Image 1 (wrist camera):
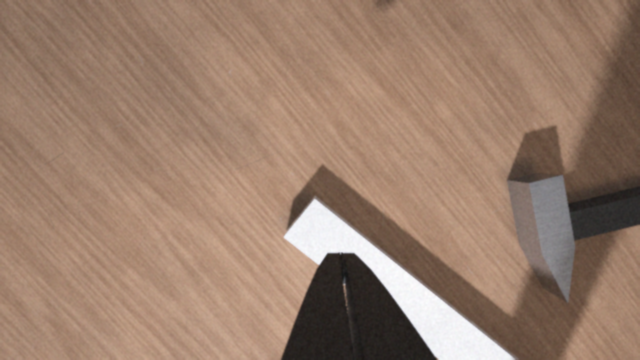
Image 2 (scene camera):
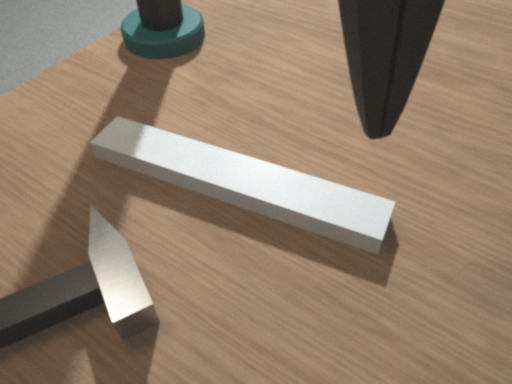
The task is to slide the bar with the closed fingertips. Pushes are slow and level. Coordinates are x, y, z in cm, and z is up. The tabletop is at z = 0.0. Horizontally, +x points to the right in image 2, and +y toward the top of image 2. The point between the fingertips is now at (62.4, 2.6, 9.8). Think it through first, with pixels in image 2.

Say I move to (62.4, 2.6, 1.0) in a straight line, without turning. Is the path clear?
Path of the gripper's tip: (376, 136) to (354, 233)
Height above the table: 9.8 cm to 1.0 cm
After 8.1 cm, a finger hits the bar at (352, 224).
Answer: No.
